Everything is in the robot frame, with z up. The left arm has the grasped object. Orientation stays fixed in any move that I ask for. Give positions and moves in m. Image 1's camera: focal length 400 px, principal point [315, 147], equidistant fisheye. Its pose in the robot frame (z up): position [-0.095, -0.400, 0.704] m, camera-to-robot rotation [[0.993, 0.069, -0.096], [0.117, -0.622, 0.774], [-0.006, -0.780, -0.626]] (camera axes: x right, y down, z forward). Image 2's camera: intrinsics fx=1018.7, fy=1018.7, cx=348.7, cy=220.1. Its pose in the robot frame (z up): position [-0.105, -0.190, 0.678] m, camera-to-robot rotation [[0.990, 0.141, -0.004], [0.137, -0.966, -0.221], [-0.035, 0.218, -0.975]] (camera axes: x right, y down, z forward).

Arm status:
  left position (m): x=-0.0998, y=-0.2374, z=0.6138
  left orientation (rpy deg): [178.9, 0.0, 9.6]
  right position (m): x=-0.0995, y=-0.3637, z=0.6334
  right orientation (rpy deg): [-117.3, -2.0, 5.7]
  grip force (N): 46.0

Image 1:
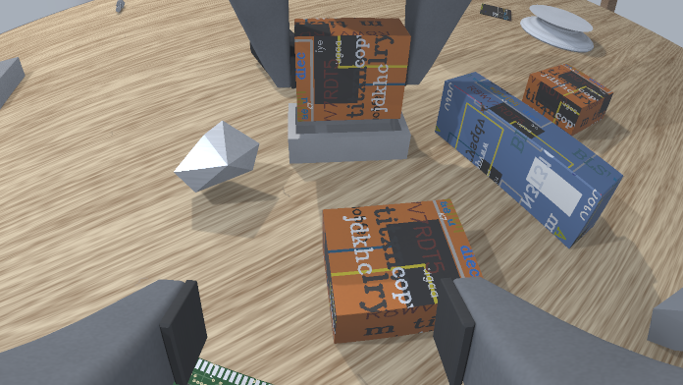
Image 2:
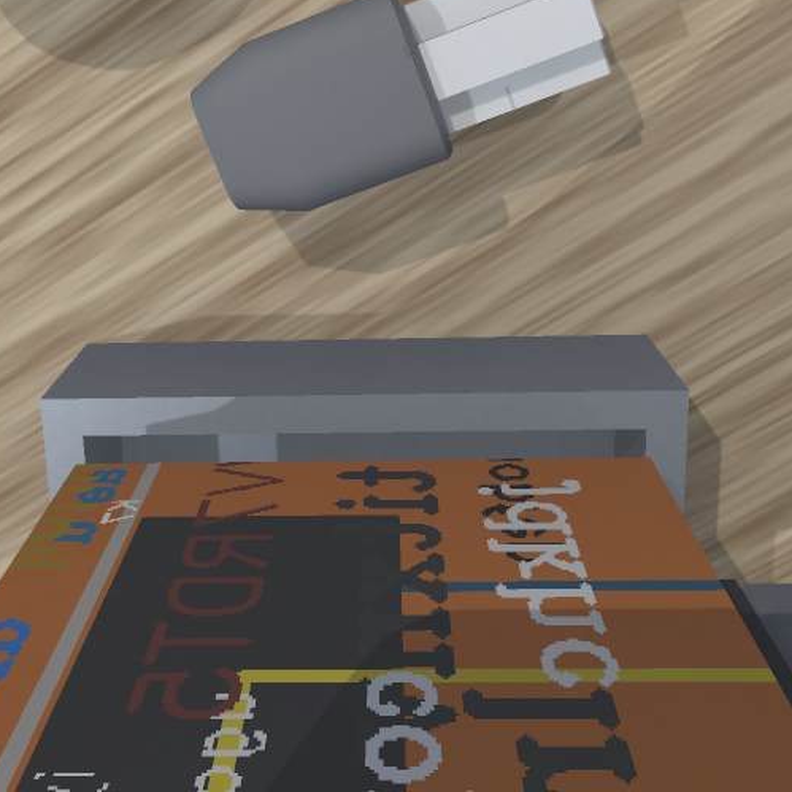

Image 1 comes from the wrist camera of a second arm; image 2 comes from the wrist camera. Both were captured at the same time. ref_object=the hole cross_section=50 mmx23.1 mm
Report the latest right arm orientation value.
[-117.3, -2.0, 5.7]
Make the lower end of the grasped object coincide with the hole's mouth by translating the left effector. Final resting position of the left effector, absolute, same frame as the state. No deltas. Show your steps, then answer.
Now at x=-0.0998, y=-0.2374, z=0.6138
Move by x=0.0002, y=-0.0010, z=-0.0054
x: -0.0998 + 0.0002 = -0.0996
y: -0.2374 - 0.0010 = -0.2384
z: 0.6138 - 0.0054 = 0.6084
So: x=-0.0996, y=-0.2384, z=0.6084
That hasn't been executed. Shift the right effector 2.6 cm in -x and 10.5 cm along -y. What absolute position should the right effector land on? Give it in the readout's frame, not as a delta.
x=-0.1255, y=-0.4687, z=0.6334
